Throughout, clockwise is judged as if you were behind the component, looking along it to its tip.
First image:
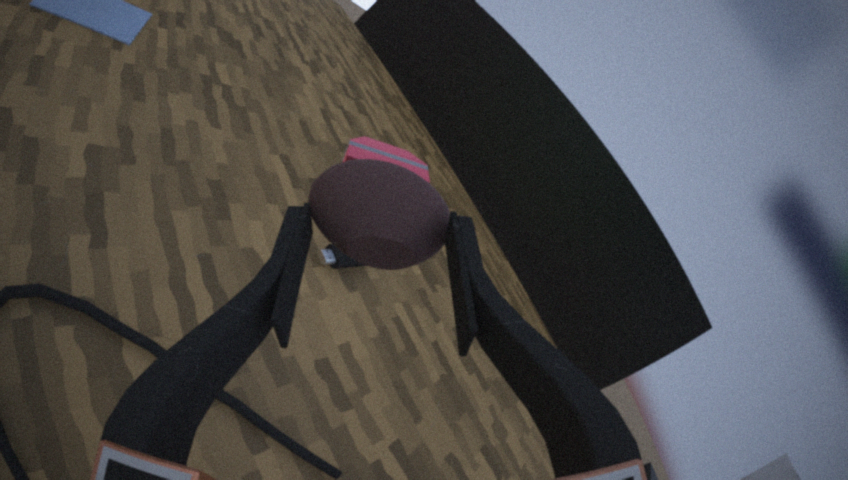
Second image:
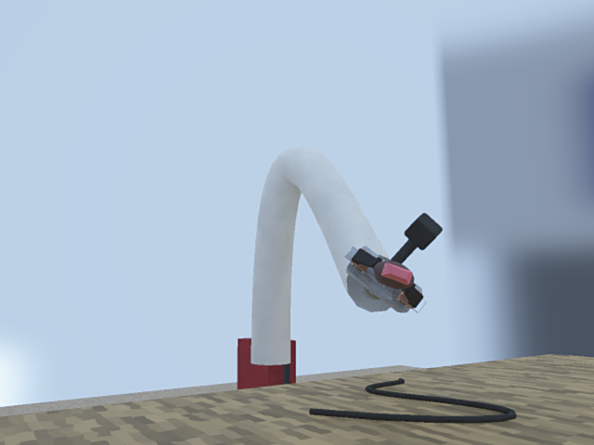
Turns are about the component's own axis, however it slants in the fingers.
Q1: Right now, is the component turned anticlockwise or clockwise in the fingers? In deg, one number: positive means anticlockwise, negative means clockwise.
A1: -18

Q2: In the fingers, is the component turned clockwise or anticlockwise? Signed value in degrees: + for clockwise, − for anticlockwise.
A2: 18
